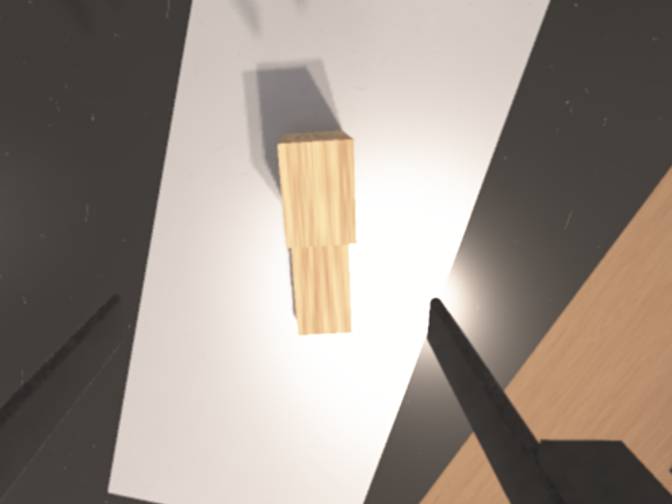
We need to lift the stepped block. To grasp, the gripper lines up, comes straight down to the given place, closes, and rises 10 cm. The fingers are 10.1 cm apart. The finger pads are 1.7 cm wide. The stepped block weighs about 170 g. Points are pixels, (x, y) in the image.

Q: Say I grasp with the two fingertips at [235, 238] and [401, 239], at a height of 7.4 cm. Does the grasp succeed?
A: No.
